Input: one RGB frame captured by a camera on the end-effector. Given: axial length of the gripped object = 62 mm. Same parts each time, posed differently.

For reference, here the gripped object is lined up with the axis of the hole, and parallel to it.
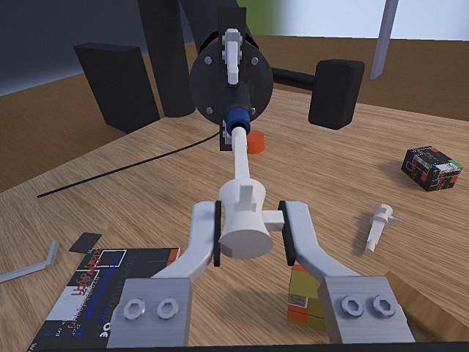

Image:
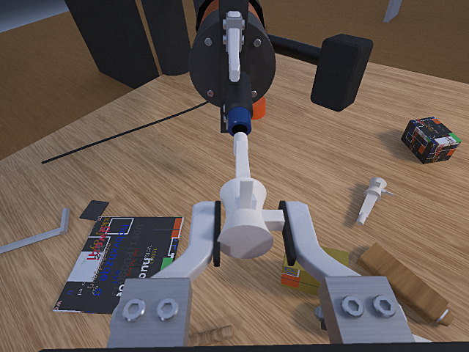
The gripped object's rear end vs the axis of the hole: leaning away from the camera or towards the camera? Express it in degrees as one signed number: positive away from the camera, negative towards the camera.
-15

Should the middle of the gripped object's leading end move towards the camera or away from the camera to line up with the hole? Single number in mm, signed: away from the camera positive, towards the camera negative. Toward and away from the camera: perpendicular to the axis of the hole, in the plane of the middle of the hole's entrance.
-0.2

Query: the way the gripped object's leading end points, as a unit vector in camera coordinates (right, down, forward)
[-0.01, -0.64, 0.77]

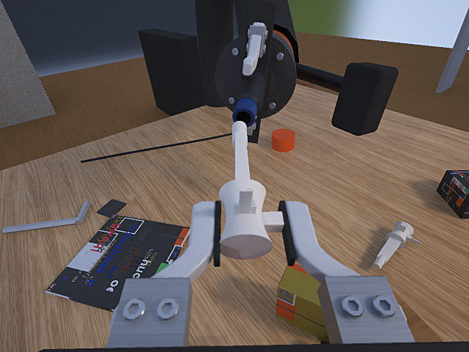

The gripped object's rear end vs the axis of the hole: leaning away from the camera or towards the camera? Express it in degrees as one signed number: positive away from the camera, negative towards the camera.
1

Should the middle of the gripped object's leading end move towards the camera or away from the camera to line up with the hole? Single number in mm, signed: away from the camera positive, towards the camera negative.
3.2

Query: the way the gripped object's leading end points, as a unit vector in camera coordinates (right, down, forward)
[-0.02, -0.75, 0.66]

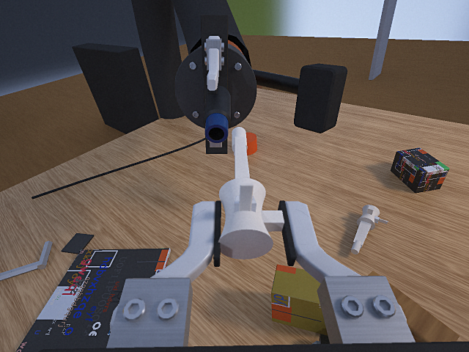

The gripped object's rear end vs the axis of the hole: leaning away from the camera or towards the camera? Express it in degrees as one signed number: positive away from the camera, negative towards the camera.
0

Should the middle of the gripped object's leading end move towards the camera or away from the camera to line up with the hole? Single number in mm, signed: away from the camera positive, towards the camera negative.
4.6

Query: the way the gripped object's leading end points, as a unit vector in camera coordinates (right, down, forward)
[-0.02, -0.69, 0.72]

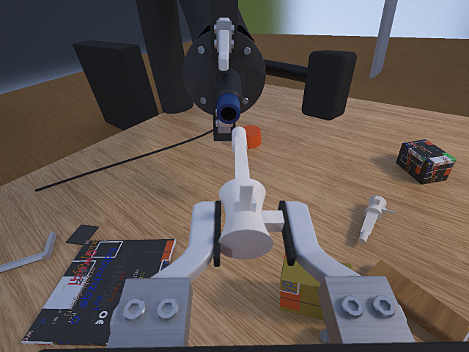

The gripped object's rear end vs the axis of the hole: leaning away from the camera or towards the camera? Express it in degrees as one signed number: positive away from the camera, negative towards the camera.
0

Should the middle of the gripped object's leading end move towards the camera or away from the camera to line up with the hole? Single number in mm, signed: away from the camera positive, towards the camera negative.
-3.8

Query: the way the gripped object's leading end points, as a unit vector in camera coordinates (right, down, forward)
[-0.02, -0.70, 0.72]

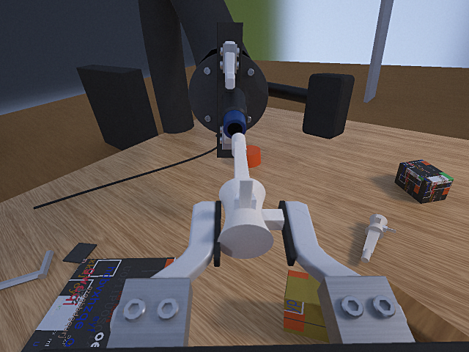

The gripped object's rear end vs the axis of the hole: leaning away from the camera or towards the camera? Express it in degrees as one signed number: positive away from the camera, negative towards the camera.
0

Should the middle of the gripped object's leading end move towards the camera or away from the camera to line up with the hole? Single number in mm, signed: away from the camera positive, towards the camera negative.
-0.1

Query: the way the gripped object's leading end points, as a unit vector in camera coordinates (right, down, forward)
[-0.02, -0.64, 0.77]

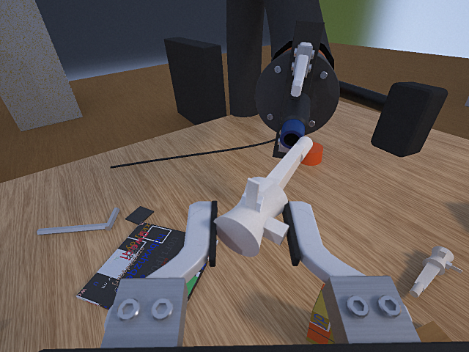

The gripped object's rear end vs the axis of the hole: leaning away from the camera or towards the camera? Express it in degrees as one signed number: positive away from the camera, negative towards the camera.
-1

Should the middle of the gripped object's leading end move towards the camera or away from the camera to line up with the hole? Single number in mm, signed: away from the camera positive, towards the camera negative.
5.3

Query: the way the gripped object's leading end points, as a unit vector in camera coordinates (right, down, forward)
[0.54, -0.57, 0.62]

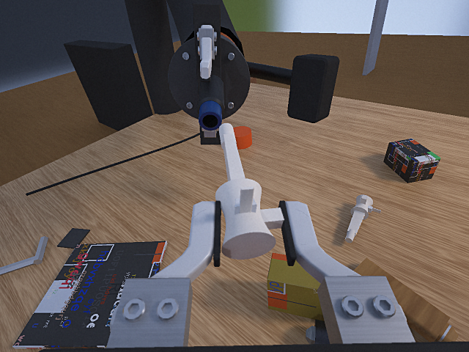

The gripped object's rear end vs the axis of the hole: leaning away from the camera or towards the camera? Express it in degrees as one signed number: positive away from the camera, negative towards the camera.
3

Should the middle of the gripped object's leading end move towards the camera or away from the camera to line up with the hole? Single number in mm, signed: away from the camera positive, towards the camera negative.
3.6

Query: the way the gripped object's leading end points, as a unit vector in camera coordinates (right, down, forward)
[-0.14, -0.73, 0.67]
